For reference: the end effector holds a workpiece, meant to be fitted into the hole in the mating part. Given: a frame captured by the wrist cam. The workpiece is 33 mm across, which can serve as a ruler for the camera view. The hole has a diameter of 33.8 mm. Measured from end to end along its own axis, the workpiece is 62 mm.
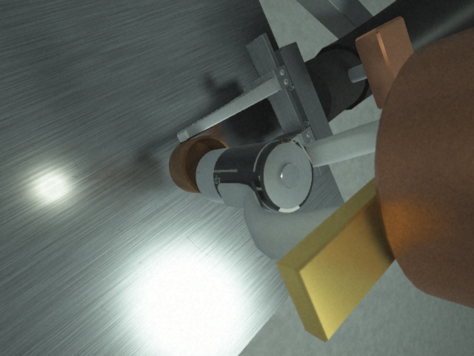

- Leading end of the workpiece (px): (219, 175)
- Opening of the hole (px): (209, 164)
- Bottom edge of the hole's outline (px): (211, 190)
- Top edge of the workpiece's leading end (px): (217, 149)
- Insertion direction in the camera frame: [-0.52, 0.00, 0.86]
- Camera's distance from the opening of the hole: 18.3 cm
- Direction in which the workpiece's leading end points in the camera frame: [-0.54, -0.02, 0.84]
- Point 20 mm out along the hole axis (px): (225, 162)
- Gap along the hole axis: 6.5 mm
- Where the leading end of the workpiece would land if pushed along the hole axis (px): (214, 176)

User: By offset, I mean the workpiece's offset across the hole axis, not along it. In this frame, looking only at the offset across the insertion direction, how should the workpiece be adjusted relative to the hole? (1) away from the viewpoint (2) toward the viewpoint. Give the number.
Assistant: 2

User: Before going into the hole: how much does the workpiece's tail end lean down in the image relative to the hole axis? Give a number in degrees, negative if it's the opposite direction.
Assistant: +1

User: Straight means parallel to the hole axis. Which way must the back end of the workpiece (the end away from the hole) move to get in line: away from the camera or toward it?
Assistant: Toward it

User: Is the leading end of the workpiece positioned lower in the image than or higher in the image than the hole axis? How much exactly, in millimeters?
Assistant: Lower, 7.6 mm
